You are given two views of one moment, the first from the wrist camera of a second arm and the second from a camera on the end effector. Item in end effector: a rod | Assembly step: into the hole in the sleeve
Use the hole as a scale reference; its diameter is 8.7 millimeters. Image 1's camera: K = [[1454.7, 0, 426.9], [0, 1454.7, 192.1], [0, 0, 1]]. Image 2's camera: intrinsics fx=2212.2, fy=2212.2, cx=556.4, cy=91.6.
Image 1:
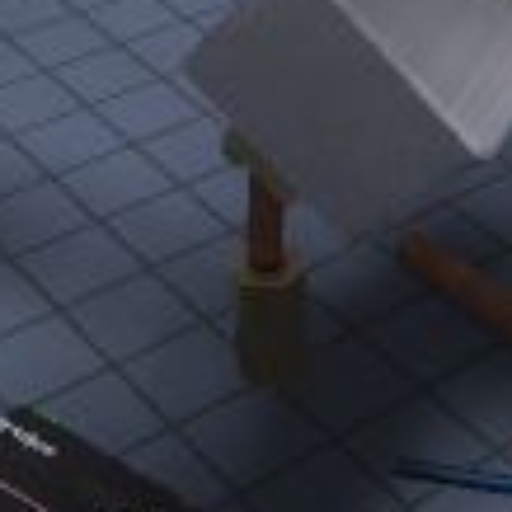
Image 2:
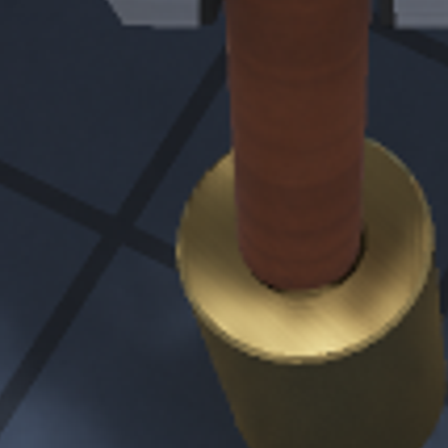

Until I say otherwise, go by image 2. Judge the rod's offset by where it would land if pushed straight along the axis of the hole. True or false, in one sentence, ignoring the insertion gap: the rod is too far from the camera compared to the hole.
False, it is not too far from the camera.
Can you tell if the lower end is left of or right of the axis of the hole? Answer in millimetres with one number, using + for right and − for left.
-0.4
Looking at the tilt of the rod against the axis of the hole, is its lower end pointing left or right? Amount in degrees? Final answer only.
6° left
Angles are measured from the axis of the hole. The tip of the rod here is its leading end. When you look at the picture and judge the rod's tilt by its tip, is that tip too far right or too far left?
The tip is too far left.
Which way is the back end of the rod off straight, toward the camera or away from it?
Away from the camera, by 6°.
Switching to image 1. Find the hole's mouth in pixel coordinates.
x=267, y=262
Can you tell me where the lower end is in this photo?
x=263, y=254
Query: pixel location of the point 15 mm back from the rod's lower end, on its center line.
x=266, y=208
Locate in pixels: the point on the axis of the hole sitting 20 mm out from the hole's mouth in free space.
x=263, y=194
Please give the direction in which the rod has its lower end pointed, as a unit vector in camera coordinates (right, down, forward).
[-0.11, 0.73, 0.68]
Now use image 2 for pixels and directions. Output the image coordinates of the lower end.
x=299, y=241
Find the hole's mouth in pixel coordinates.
x=304, y=238
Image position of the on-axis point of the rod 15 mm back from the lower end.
x=298, y=125
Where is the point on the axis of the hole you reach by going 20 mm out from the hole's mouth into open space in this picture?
x=276, y=118
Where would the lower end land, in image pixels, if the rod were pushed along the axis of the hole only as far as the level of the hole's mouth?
x=302, y=252
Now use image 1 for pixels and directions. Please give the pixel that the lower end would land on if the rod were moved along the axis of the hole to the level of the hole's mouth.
x=264, y=260
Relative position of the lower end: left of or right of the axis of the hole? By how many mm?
0.8 mm left
